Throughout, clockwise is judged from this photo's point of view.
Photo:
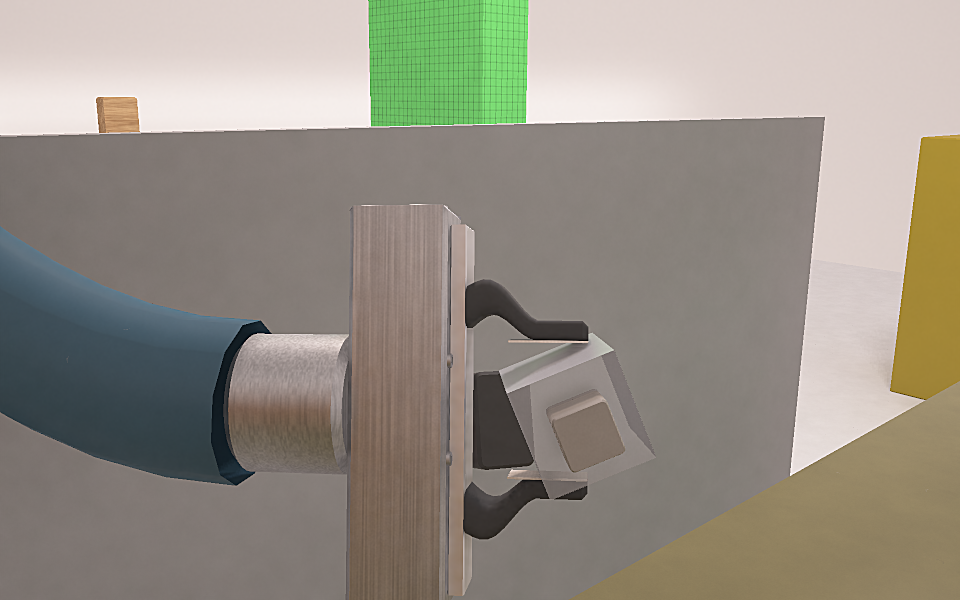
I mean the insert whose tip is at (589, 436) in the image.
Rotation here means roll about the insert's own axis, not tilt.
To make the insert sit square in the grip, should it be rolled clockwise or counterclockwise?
clockwise

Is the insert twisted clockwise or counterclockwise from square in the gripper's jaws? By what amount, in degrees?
23° counterclockwise
